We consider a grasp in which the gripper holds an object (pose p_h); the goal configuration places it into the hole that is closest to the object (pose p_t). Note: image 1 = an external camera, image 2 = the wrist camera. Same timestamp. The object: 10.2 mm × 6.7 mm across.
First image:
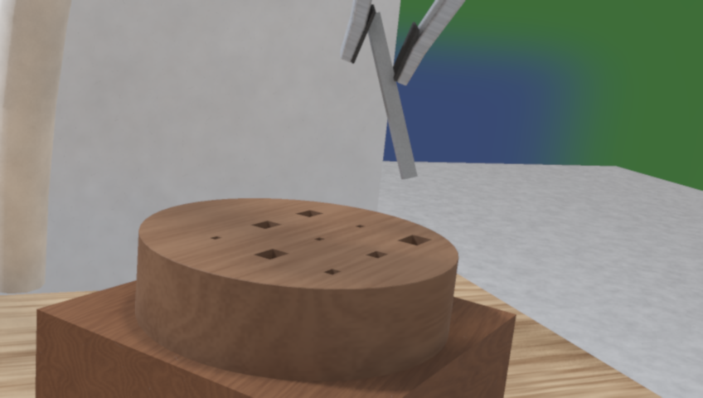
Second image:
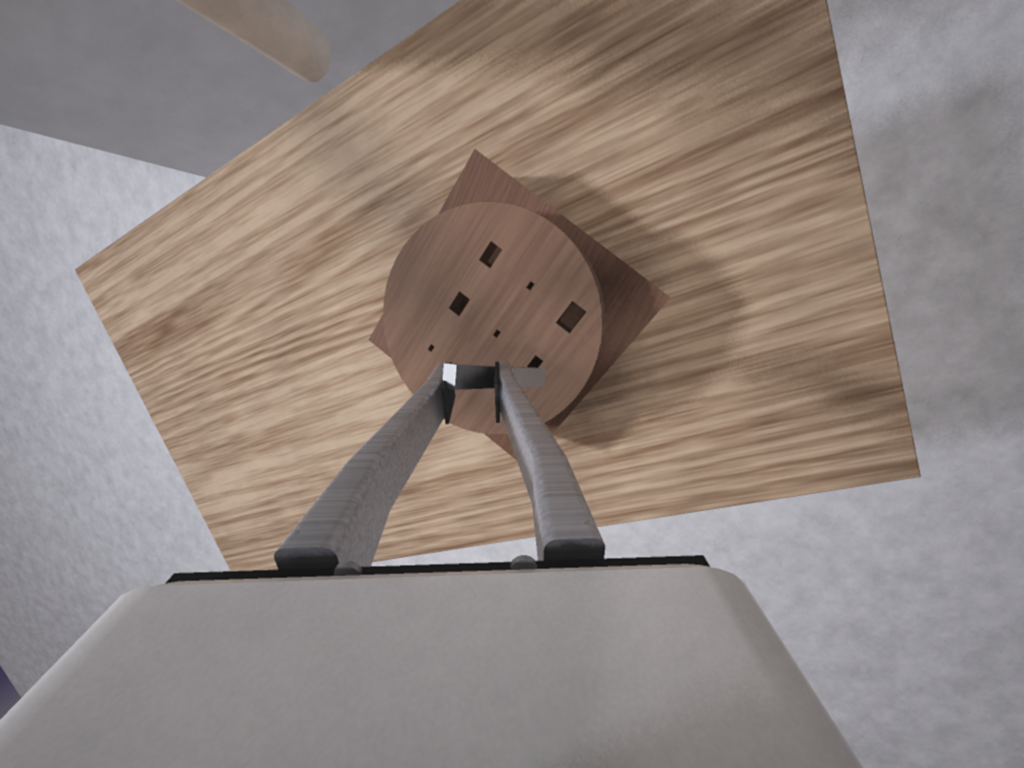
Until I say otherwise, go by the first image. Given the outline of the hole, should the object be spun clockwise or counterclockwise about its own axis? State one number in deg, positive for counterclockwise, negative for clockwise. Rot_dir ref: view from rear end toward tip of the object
-36
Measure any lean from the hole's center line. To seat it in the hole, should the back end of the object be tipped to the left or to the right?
right
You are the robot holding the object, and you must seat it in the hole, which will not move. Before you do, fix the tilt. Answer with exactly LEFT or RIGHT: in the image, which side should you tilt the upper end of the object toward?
RIGHT
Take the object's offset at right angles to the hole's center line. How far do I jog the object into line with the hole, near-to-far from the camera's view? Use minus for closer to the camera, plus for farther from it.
-2.2 mm
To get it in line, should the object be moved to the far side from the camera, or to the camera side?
To the camera side, 2.2 mm.
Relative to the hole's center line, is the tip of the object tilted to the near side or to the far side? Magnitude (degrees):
near side, 9 degrees
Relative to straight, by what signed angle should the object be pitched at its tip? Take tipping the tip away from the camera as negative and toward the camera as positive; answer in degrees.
-9°
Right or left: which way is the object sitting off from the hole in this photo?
right
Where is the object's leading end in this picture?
[409, 178]
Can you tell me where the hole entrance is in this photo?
[377, 254]
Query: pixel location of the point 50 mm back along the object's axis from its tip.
[385, 75]
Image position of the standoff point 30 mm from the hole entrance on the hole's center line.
[383, 194]
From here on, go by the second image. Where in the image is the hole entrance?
[534, 363]
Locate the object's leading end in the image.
[540, 376]
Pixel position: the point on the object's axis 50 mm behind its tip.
[490, 376]
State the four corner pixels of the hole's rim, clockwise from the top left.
[535, 354], [543, 361], [534, 372], [526, 366]
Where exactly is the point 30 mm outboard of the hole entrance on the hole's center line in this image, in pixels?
[524, 373]
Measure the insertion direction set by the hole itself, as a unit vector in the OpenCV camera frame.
[0.26, -0.24, 0.93]
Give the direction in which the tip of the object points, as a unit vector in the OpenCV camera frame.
[0.54, -0.01, 0.84]
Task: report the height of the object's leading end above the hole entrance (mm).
38.8 mm
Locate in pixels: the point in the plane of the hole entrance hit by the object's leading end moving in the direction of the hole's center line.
[551, 364]
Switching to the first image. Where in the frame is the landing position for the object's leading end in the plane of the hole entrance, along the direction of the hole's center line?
[400, 256]
